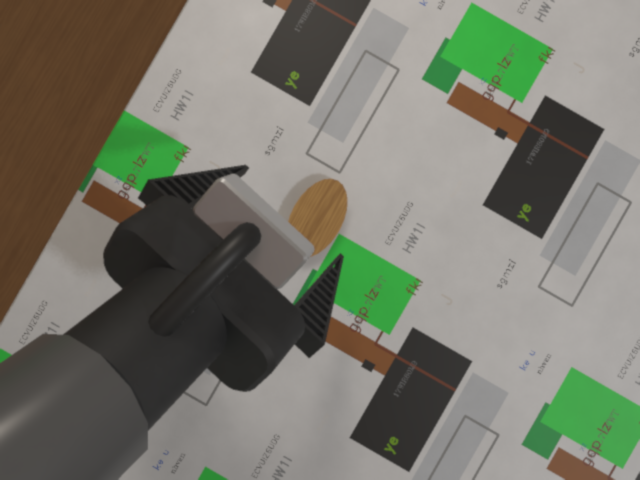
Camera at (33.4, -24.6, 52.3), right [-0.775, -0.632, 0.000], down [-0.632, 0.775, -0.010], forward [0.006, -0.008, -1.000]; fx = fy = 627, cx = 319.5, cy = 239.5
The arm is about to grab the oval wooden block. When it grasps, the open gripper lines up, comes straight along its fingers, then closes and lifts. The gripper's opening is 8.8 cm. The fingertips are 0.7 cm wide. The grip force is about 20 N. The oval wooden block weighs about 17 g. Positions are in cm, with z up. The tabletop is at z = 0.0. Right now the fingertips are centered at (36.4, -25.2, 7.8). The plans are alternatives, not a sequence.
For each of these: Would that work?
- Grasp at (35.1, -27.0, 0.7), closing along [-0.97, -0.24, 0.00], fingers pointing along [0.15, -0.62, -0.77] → Yes.
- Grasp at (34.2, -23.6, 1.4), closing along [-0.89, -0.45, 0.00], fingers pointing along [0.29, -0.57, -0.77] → No.
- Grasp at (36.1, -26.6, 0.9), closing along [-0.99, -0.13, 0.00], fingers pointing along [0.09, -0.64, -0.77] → Yes.
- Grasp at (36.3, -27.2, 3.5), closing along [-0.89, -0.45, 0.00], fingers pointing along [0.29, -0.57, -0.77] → No.
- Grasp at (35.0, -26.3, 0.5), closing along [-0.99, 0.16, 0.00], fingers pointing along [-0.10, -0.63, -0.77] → Yes.
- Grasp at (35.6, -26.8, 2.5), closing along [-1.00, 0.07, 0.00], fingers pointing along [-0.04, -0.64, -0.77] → No.
